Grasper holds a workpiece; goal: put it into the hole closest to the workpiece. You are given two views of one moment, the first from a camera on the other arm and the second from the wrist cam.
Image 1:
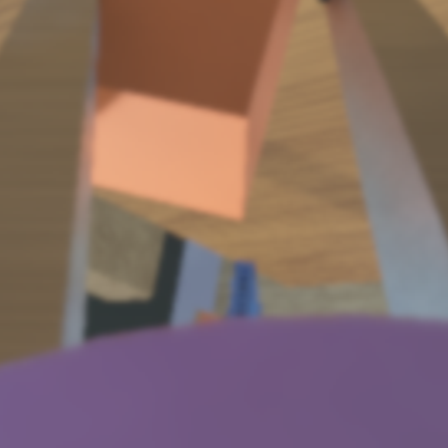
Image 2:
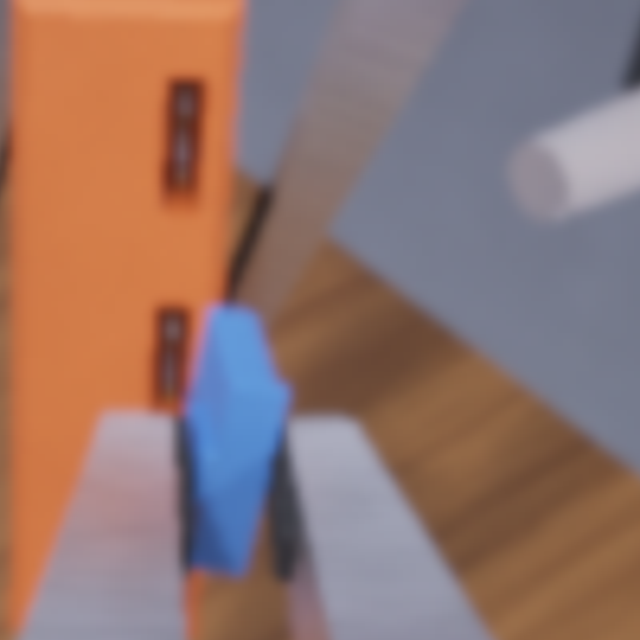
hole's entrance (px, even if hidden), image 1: (229, 128)
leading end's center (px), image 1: (242, 295)
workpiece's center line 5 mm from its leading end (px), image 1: (243, 309)
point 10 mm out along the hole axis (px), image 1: (228, 164)
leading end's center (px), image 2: (213, 388)
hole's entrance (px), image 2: (183, 146)
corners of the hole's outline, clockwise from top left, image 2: (165, 75), (208, 77), (200, 214), (158, 212)
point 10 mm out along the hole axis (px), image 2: (182, 178)
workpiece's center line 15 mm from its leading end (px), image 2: (232, 463)
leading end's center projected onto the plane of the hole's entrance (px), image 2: (209, 162)
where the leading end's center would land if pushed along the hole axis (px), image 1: (251, 123)
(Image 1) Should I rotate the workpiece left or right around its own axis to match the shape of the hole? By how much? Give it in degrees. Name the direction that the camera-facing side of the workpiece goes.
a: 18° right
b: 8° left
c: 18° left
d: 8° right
b
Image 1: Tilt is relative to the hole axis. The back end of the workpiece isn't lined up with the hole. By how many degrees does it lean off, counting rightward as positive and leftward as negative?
+5°
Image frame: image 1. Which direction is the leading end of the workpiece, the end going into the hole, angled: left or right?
left
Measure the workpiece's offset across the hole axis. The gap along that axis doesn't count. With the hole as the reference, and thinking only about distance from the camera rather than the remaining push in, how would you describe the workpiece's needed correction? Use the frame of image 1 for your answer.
Closer to the camera
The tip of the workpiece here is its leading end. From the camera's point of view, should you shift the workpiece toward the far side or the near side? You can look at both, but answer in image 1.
The near side
